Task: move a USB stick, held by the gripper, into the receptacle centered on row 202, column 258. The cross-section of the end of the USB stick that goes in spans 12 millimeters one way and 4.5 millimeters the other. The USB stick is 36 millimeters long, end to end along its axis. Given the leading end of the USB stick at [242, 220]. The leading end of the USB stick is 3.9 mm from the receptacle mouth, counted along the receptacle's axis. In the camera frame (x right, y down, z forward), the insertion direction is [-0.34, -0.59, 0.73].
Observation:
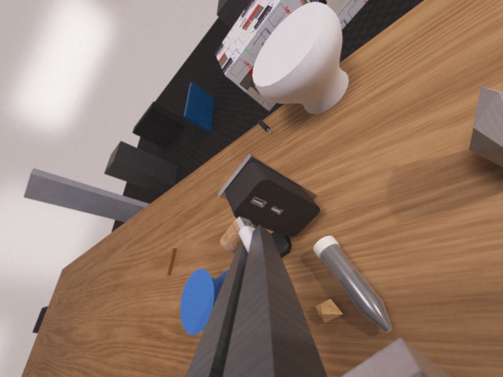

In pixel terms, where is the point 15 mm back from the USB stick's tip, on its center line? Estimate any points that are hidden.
[250, 234]
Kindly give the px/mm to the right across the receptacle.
1.3
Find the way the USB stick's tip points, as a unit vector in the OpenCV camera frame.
[-0.40, -0.62, 0.68]
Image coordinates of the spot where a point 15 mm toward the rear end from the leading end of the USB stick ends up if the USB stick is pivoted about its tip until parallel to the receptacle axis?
[249, 234]
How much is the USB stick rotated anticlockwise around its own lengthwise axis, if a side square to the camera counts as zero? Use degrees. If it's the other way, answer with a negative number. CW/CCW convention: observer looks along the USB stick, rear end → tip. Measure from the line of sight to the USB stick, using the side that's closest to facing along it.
30
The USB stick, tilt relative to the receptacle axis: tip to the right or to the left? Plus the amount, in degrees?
Left, 2°
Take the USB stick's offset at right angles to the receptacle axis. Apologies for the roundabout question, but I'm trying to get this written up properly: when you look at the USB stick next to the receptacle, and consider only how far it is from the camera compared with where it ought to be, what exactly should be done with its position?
Move it closer to the camera
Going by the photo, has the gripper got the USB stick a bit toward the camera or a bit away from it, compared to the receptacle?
A bit away from the camera, 5 mm.
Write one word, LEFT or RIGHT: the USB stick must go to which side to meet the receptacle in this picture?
RIGHT
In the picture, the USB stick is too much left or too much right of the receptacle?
Too much left
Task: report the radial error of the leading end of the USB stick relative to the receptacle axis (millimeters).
18 mm
